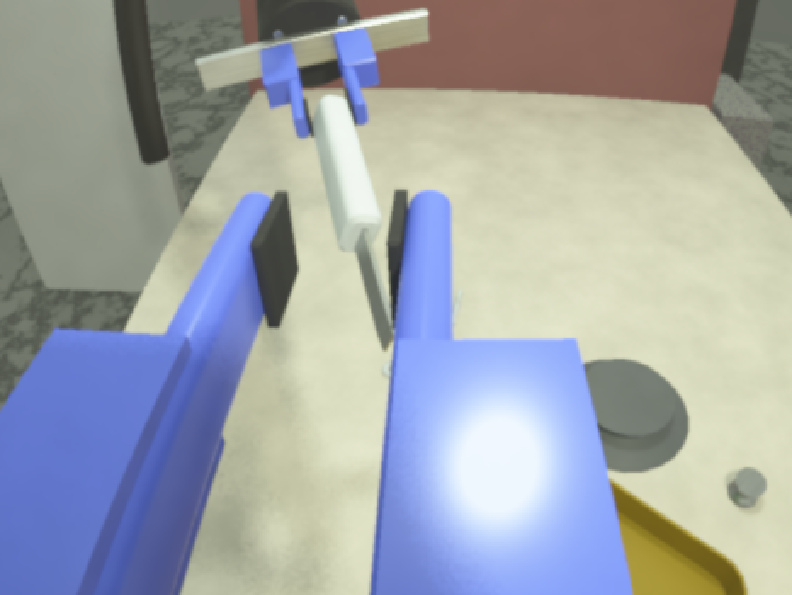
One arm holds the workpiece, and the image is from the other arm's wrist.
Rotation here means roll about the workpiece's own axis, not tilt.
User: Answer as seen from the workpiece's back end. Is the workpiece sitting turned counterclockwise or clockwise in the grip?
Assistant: Counterclockwise
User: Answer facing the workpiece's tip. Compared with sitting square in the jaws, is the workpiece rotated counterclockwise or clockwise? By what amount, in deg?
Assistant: Clockwise, 26°
